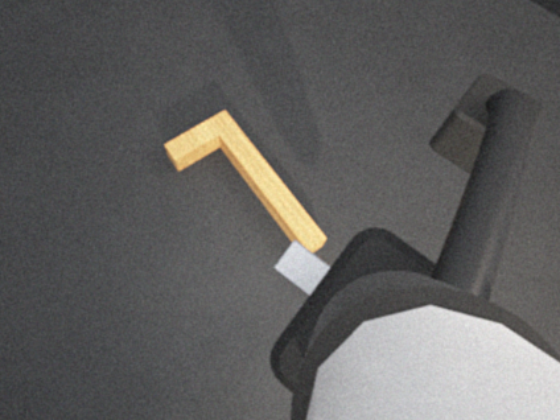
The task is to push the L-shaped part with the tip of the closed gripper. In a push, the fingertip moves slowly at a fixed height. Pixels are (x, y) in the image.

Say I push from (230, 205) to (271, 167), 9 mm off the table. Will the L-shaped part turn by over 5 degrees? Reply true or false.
true
